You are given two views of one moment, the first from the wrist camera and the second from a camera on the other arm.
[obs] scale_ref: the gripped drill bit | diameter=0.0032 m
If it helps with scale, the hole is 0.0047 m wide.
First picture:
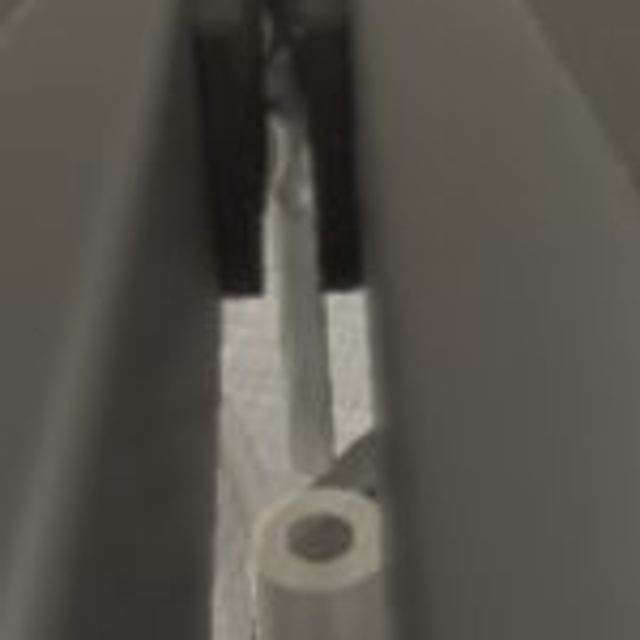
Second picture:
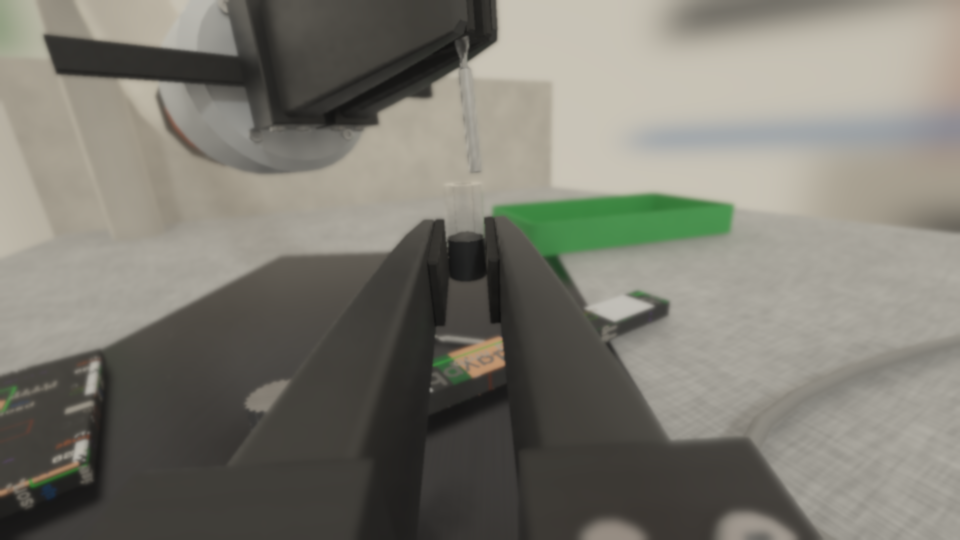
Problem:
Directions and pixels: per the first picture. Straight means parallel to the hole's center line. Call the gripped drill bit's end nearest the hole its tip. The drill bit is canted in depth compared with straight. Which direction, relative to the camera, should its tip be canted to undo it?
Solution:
Toward the camera
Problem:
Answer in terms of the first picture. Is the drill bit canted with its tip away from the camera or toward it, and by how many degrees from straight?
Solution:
Tip away from the camera, 4°
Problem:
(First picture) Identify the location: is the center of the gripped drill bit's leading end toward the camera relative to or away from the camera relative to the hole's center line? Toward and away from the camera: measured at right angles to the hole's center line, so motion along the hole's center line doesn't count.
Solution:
Away
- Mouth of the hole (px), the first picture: (320, 537)
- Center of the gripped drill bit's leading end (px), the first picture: (313, 463)
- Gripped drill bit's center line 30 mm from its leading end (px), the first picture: (287, 95)
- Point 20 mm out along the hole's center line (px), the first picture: (301, 291)
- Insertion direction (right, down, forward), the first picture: [0.04, 0.88, 0.47]
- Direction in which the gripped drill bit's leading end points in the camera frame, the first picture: [0.03, 0.84, 0.54]
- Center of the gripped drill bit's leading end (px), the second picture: (475, 172)
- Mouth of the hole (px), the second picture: (462, 183)
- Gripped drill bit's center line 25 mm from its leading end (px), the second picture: (463, 55)
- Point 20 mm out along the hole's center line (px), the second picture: (457, 94)
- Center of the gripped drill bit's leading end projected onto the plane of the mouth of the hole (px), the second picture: (476, 184)
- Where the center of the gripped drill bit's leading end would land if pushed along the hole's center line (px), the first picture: (315, 492)
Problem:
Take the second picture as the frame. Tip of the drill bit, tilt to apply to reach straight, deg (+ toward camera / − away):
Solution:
-3°
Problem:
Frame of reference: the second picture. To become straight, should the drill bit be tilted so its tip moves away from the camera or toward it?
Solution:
It should be tilted so its tip moves away from the camera.
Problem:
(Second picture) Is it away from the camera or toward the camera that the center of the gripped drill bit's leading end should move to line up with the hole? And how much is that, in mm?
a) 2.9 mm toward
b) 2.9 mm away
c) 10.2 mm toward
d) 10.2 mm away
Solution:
b
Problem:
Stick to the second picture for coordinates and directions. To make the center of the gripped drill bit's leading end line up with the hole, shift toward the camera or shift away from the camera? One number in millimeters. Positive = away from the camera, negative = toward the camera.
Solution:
2.9
